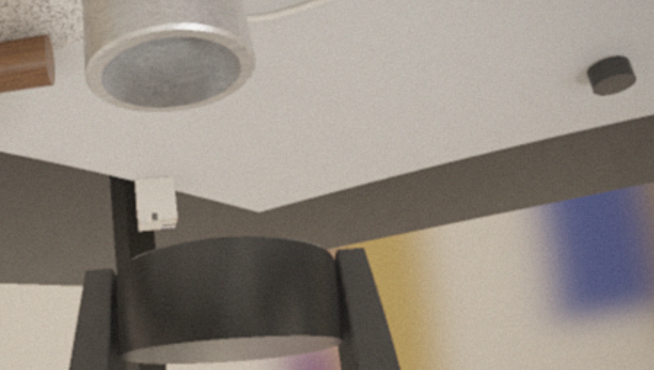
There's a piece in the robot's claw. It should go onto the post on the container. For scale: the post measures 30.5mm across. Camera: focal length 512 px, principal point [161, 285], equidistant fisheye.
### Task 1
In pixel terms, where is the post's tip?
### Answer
[171, 76]
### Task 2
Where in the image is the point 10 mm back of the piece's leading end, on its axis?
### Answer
[230, 332]
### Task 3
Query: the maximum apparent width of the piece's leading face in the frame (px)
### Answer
217
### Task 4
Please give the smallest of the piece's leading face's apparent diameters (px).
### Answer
57
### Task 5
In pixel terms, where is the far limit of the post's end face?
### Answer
[177, 111]
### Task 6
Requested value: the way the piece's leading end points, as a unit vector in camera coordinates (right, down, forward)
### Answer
[-0.04, -0.97, 0.24]
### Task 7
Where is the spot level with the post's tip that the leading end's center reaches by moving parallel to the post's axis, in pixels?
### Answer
[200, 75]
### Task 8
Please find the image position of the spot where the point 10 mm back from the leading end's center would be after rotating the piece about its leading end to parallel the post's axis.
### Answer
[232, 333]
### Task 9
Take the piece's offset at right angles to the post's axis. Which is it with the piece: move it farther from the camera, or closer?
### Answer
Move it closer to the camera, 0.9 mm.
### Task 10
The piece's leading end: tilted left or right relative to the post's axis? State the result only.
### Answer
right
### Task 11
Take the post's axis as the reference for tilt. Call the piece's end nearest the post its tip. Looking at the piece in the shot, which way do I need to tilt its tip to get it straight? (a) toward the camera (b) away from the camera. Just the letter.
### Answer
a
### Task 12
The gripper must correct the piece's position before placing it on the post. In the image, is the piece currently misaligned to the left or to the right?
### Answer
To the right
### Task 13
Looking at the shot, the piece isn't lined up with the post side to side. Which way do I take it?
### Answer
Left
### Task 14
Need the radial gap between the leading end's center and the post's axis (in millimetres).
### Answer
5.3
